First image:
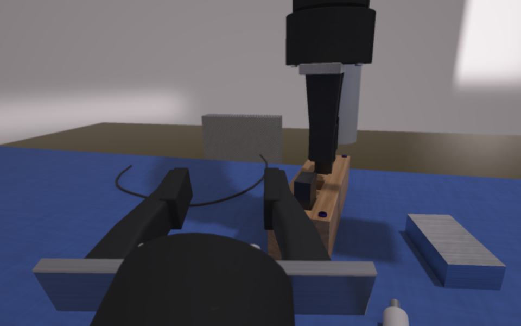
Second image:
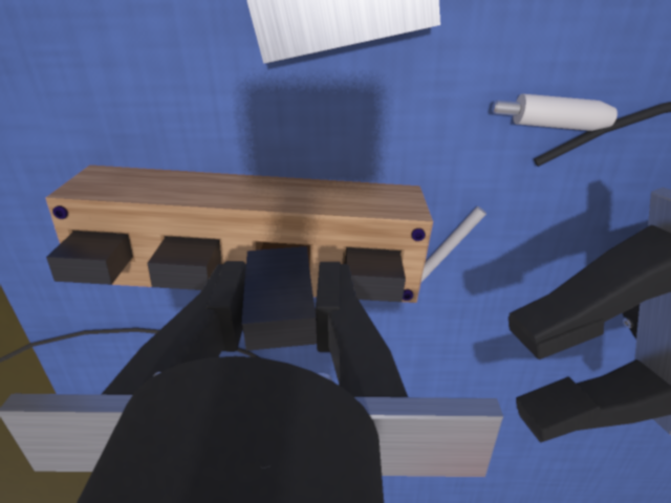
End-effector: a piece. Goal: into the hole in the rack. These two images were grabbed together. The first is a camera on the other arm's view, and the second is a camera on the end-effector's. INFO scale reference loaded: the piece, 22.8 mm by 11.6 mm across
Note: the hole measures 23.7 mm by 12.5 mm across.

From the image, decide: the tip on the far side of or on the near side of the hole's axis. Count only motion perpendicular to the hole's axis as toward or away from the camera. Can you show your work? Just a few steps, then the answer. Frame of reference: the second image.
The second image: tip at (278, 260), hole at (282, 256)
The first image: tip at (325, 167), hole at (315, 183)
Let g be the gap along the axis, d the offset away from the second image's camera, and s the offset to the right in the second image
s ≈ -1.4 mm
In the second image it looks 1.8 mm out along the axis: 0.55 g + 0.84 d + 0.01 s = 1.8
In the first image it looks 13.7 mm out along the axis: 0.93 g + 0.12 d - 0.33 s = 13.7
Solving: g = 15.2 mm, d = -7.8 mm
Answer: near side
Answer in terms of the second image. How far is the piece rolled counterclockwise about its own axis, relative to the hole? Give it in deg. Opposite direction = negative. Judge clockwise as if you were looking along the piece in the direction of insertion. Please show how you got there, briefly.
Across its tip, its midline runs from (248, 263) to (307, 258)
Matched to the hole, that would run from (248, 261) to (307, 260)
So it's rolled about 4° counterclockwise
Answer: 4
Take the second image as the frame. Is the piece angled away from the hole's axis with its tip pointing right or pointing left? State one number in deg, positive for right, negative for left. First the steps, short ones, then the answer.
Tip at (278, 260)
30 mm back along its center line: (279, 311)
If it were straight, that would be at (267, 309)
The difference has a component of 13.0 px right
At about 3.01 px/mm, that's 13.0 / 3.01 = 4.3 mm
Its rear end leans asin(4.3 / 30) = 8° that way, so its tip points left
Answer: -8
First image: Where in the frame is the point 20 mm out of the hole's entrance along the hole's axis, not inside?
(315, 161)
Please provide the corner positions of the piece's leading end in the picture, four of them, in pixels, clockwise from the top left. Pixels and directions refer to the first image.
(319, 161), (333, 161), (331, 174), (316, 173)
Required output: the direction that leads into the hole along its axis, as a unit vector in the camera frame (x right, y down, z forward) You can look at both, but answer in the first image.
[0.02, 0.96, 0.29]
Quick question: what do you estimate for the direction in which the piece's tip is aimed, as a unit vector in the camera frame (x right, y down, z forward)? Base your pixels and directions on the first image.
[0.09, 0.91, 0.41]
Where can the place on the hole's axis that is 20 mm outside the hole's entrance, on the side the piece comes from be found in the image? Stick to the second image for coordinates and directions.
(276, 284)
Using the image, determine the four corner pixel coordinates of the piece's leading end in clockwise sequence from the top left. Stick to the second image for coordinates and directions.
(247, 250), (306, 246), (308, 270), (250, 274)
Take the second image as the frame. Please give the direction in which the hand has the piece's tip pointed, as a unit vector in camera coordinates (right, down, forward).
[-0.12, -0.56, 0.82]
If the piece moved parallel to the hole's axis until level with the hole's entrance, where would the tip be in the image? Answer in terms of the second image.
(282, 241)
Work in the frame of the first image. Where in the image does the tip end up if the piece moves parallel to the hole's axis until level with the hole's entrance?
(324, 184)
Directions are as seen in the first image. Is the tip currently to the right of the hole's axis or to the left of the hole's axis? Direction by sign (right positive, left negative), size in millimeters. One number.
7.8
